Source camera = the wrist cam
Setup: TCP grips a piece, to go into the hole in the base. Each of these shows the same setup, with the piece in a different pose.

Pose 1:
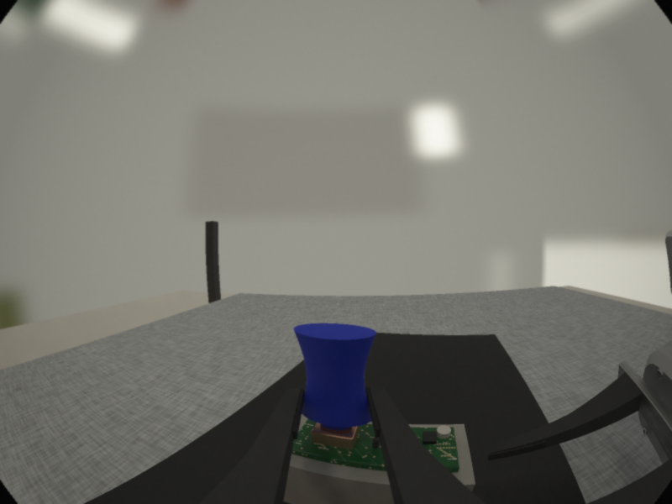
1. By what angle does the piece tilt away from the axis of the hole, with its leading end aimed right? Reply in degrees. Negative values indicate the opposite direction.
0

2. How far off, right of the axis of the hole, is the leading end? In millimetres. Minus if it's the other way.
-0.1

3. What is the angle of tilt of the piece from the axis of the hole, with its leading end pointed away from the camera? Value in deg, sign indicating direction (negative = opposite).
0

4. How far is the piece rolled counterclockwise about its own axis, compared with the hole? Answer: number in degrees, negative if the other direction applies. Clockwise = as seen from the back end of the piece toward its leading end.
0

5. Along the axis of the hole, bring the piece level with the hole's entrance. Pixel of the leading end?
x=336, y=426

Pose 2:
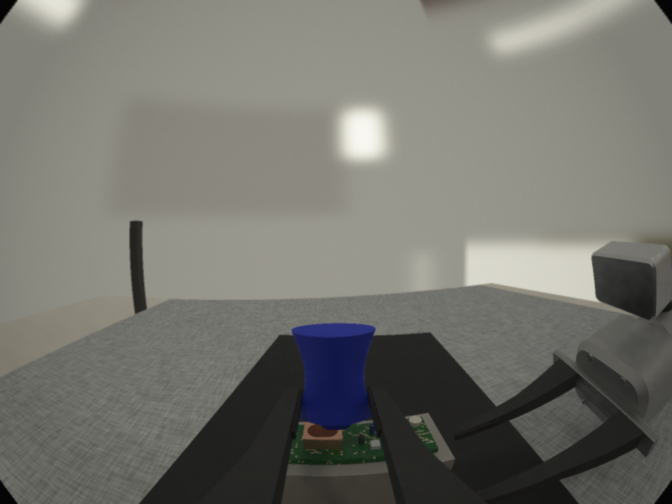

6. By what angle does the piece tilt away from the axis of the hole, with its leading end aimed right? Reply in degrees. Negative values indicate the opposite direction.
0

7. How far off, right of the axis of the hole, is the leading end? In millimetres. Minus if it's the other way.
6.9

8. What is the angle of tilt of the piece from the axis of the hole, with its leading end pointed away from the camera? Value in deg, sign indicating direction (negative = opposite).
-2

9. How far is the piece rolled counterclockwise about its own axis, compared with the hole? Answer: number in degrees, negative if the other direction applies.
0

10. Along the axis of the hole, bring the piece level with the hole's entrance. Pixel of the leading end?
x=336, y=439

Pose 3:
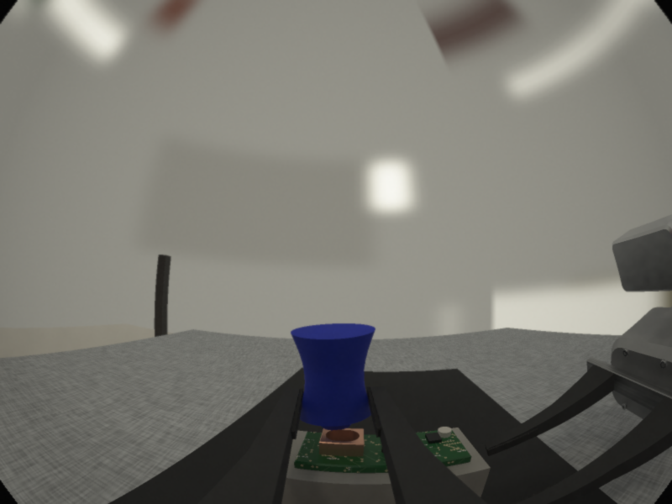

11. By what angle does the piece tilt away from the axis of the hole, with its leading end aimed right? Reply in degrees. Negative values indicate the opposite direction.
2

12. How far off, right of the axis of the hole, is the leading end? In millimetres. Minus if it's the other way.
-3.4

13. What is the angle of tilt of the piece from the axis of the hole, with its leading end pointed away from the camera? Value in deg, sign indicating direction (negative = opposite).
12

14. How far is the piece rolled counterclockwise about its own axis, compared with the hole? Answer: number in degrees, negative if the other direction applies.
11

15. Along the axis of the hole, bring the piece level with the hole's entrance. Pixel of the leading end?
x=335, y=431
